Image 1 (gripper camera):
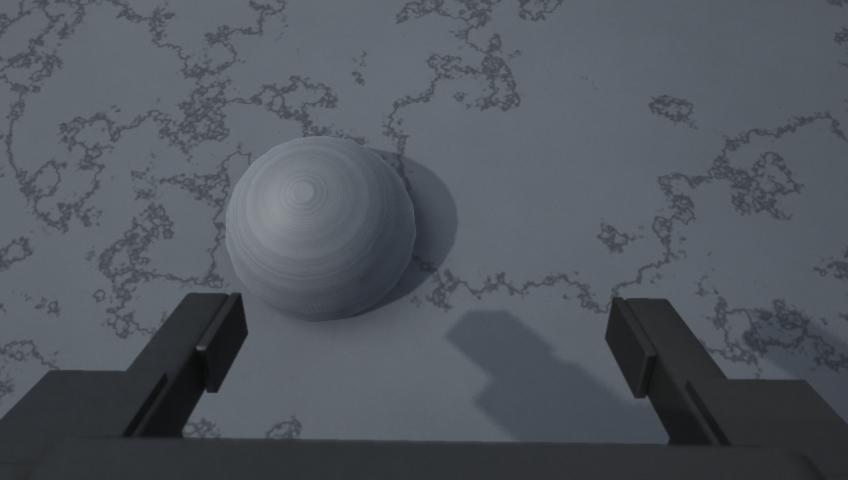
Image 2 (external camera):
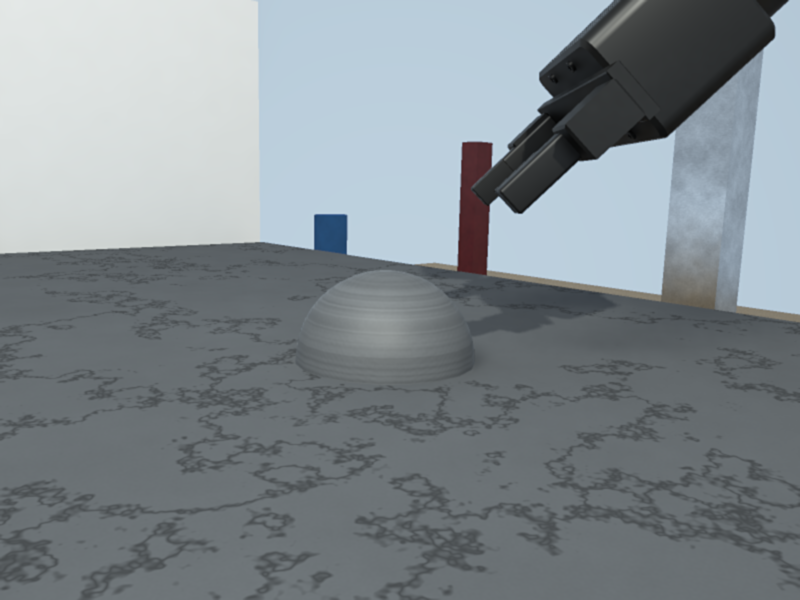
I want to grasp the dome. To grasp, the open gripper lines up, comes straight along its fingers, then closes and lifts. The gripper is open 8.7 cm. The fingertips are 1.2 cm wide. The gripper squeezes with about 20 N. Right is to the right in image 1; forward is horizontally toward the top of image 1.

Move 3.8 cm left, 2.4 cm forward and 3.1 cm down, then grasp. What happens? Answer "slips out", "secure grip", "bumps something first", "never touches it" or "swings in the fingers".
never touches it
